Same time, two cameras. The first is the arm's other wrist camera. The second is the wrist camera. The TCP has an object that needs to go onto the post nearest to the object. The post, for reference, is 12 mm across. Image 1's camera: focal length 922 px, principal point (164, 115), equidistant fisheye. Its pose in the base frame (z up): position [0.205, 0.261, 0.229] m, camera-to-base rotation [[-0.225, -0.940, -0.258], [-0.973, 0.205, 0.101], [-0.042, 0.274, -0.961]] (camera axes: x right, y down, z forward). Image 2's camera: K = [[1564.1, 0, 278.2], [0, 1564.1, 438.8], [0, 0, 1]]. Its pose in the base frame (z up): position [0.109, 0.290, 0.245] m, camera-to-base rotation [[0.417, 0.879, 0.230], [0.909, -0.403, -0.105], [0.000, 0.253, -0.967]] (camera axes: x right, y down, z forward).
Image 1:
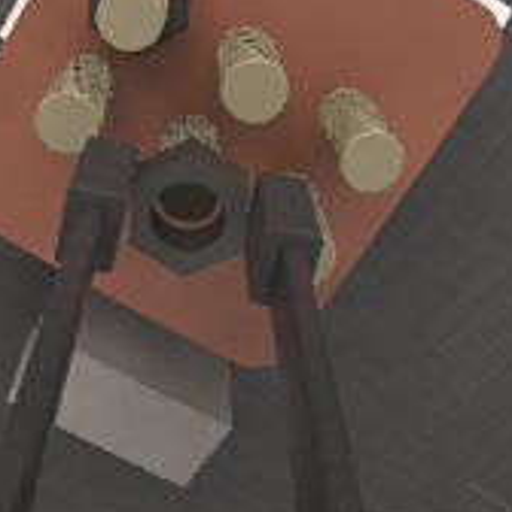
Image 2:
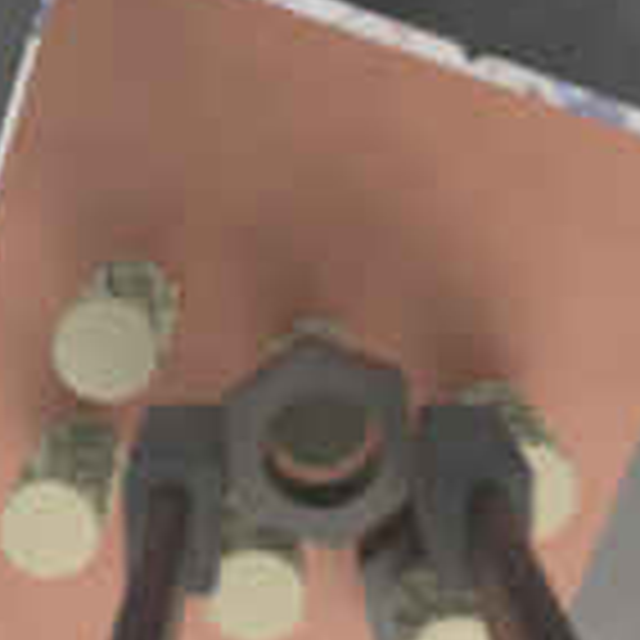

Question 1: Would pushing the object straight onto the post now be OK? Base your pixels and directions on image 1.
Yes. It's lined up and straight, so guide it straight on.
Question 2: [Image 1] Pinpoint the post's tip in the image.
(188, 193)
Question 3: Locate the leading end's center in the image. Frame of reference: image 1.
(189, 195)
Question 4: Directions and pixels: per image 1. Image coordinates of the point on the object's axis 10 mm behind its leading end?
(188, 217)
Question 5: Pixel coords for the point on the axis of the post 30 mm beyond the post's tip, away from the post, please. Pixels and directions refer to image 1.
(185, 265)
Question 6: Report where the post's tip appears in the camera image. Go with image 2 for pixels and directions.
(319, 422)
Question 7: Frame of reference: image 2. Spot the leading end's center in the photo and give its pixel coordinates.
(319, 427)
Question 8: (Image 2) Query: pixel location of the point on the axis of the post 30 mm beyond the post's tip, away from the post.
(327, 501)
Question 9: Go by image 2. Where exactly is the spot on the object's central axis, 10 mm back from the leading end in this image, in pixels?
(321, 450)
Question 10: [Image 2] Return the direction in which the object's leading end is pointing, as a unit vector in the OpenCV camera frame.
[0.00, -0.25, 0.97]
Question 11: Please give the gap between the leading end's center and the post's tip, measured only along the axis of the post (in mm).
1.5 mm
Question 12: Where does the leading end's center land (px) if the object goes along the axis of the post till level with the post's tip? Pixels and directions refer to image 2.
(318, 423)
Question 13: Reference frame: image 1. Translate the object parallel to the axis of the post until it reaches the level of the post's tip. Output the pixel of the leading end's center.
(189, 192)
